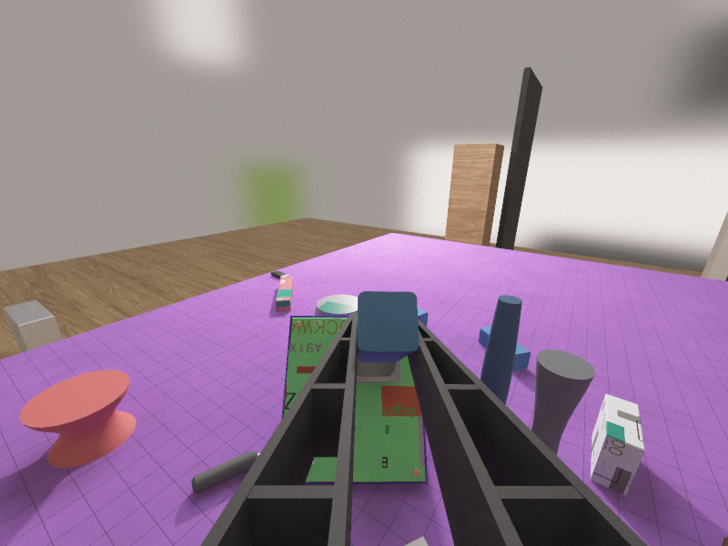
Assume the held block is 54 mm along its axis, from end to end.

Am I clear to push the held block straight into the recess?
Yes. It's lined up and straight, so push it straight in.

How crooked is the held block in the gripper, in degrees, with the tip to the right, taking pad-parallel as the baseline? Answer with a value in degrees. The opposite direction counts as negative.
0
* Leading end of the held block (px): (378, 342)
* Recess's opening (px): (373, 353)
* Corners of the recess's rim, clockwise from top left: (351, 330), (395, 331), (396, 376), (350, 376)
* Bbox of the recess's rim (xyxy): [350, 330, 396, 376]
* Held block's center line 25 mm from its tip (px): (381, 334)
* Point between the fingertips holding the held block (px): (381, 328)
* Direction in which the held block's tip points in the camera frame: [-0.02, 0.32, 0.95]

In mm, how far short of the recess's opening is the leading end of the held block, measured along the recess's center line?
Can't tell exactly from nearly end-on: roughly 32 to 53 mm. A side view would settle it.
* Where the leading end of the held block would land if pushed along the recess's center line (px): (374, 351)
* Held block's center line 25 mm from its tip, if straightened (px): (381, 334)
